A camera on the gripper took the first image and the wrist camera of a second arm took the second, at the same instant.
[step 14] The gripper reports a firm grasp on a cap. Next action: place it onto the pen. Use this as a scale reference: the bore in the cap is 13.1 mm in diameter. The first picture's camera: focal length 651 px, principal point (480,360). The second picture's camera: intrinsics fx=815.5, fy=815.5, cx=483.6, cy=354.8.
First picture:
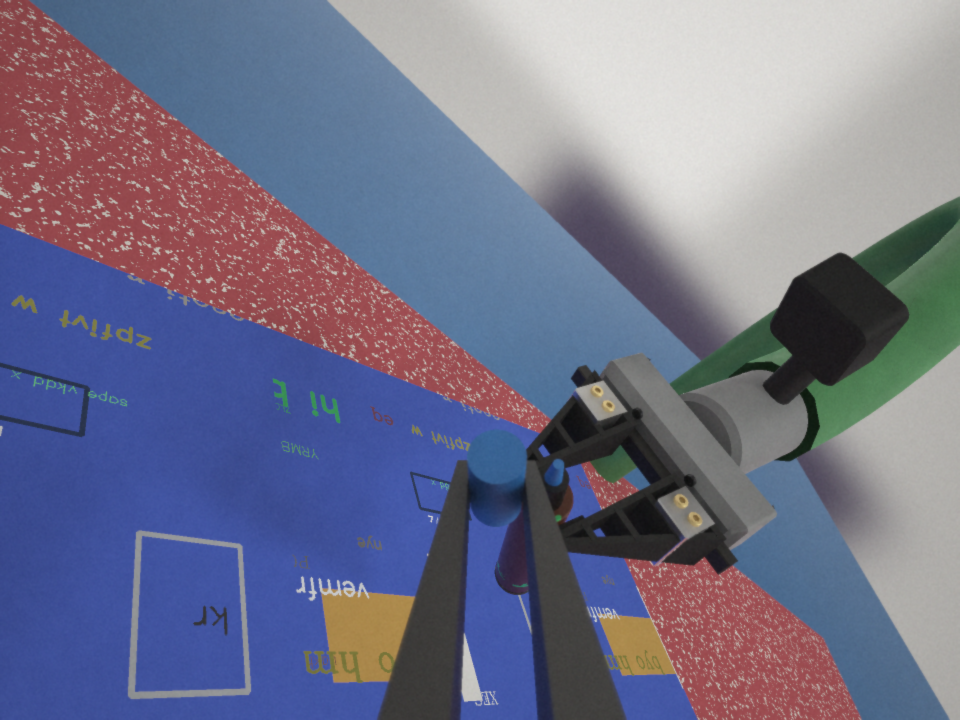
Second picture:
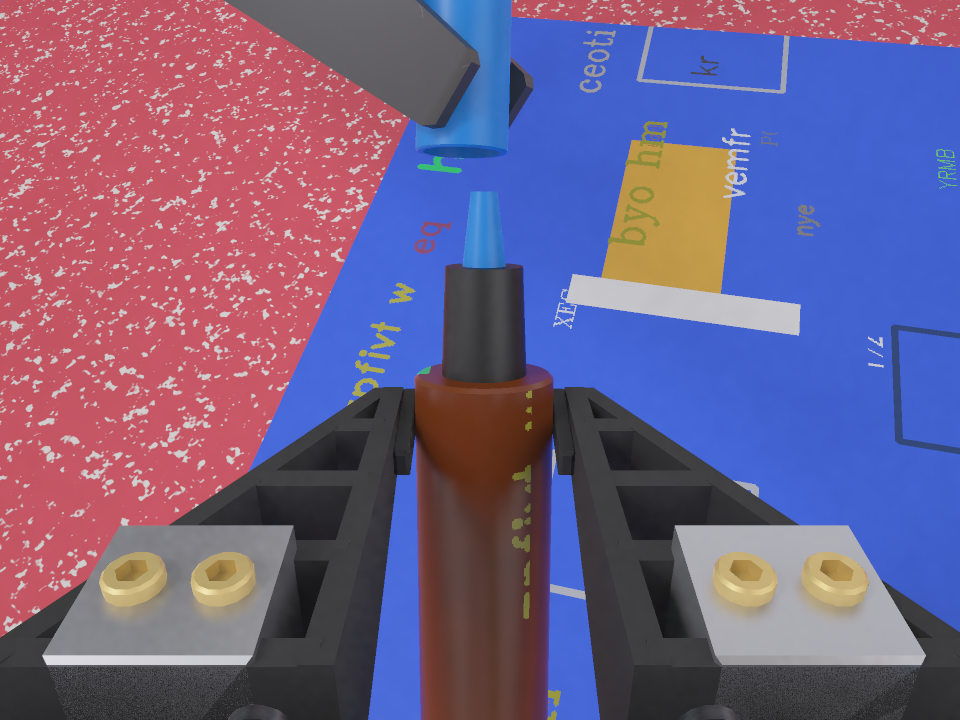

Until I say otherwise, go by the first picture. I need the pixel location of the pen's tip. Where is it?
(558,464)
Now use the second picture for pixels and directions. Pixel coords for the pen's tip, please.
(484,191)
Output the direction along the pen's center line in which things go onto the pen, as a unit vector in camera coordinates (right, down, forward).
[0.00, 0.98, 0.20]
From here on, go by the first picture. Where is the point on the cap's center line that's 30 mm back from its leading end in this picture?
(496,459)
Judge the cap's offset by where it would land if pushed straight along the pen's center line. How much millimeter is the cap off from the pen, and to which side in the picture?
14.8 mm to the left
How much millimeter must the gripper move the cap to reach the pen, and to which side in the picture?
14.8 mm to the right
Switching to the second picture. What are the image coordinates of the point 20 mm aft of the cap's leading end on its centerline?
(464,28)
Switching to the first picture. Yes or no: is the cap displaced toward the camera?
Yes
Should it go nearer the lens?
No
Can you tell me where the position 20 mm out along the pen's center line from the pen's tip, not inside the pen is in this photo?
(570,434)
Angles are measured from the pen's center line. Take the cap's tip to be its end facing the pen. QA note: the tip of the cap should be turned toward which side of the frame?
Left
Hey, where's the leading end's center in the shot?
(496,502)
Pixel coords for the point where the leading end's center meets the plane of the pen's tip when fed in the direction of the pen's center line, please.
(494,510)
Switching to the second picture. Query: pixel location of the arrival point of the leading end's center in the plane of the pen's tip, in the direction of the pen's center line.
(461,191)
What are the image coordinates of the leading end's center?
(461,152)
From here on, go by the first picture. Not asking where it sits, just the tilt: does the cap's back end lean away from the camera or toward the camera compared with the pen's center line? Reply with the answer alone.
Toward
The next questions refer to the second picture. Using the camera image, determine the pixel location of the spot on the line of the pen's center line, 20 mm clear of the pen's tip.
(484,37)
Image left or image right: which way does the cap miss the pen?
Image left
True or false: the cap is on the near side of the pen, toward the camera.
False
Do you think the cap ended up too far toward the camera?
No
